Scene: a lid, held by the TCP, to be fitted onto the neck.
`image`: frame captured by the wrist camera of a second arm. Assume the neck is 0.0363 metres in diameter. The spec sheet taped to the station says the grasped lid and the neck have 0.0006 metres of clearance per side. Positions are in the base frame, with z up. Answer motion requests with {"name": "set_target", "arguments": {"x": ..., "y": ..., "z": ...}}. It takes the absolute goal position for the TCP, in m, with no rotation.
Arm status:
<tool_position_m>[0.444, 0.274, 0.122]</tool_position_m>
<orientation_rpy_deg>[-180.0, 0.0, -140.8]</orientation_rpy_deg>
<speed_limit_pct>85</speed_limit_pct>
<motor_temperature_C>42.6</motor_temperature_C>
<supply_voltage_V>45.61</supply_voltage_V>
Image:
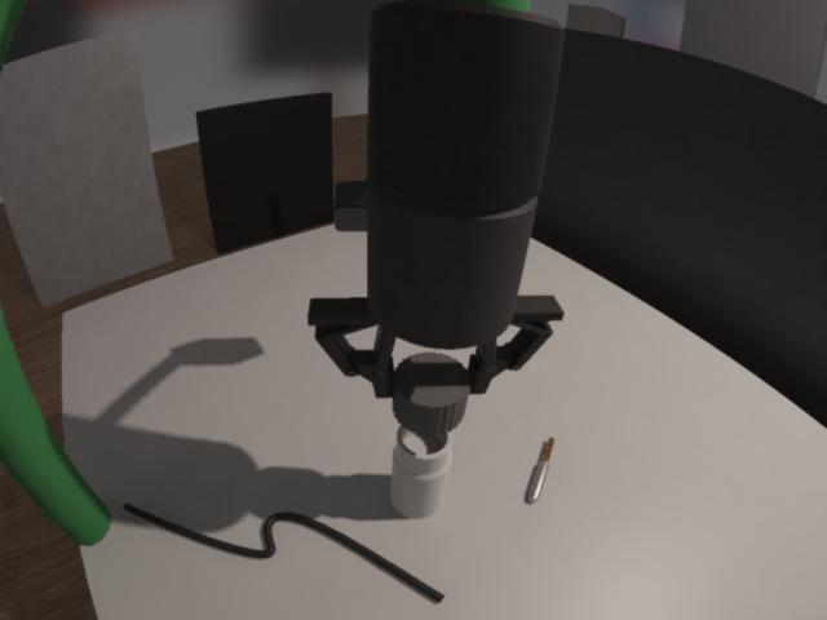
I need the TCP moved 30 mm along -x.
{"name": "set_target", "arguments": {"x": 0.414, "y": 0.274, "z": 0.122}}
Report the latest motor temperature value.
42.6 C
